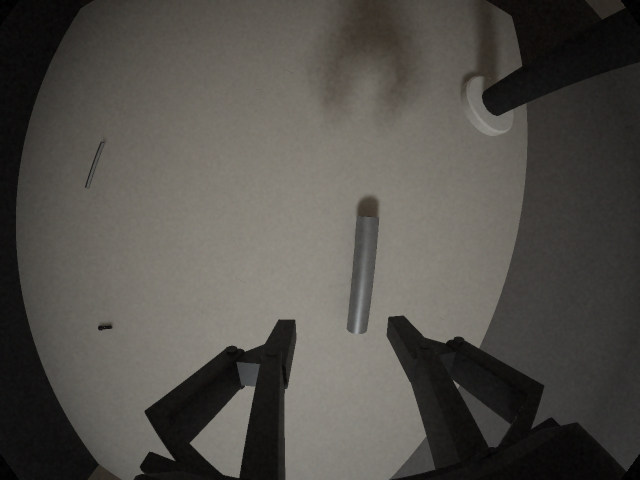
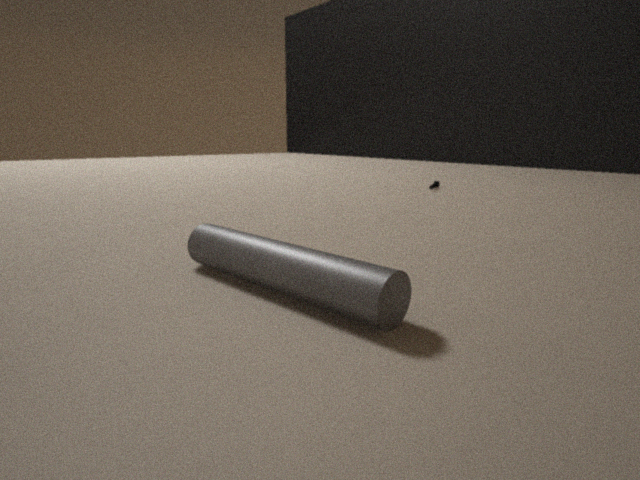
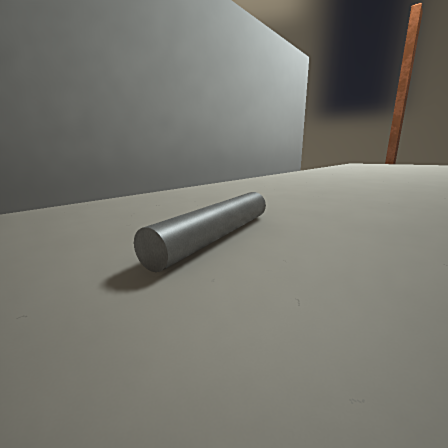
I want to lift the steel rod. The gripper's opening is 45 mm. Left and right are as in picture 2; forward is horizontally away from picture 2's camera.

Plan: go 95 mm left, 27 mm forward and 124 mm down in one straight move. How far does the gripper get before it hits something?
All the way
